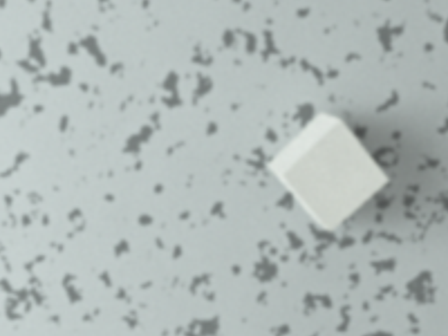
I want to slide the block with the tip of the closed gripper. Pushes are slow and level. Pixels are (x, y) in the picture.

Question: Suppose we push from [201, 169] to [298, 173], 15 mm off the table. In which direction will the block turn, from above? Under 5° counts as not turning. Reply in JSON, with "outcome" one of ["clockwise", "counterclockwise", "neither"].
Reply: {"outcome": "neither"}
